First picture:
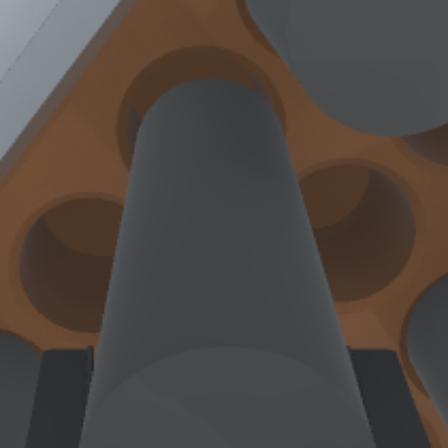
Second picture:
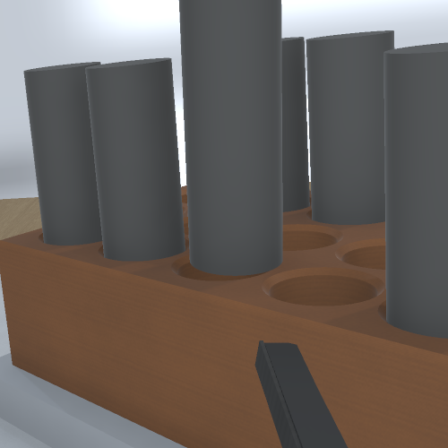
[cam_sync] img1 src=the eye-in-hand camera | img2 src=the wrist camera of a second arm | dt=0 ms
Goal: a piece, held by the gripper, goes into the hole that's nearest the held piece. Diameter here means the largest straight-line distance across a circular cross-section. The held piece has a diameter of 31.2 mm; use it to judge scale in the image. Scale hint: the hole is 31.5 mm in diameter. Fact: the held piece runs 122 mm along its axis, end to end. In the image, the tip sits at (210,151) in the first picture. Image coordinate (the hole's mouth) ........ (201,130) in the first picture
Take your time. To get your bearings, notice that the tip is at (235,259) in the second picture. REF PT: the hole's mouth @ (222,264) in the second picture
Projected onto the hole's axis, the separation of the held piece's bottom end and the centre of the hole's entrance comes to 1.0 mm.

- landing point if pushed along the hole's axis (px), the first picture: (210,150)
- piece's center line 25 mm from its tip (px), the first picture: (212,188)
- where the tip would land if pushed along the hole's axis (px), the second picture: (235,262)
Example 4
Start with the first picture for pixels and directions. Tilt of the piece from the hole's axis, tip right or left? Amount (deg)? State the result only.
2 deg right
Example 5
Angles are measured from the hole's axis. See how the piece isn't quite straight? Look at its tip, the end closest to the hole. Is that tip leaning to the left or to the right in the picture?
Right
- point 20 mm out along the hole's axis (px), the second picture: (219,207)
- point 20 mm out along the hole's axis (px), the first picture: (206,154)
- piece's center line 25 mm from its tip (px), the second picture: (234,189)
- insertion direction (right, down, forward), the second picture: [0.11, 0.96, 0.24]
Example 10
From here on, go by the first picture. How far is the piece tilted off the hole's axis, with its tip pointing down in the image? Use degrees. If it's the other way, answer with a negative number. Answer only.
-2
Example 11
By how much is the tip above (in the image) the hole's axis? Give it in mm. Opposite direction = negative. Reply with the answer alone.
-4.2
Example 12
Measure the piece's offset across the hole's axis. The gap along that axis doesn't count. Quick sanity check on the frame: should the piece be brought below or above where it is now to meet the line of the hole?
Above
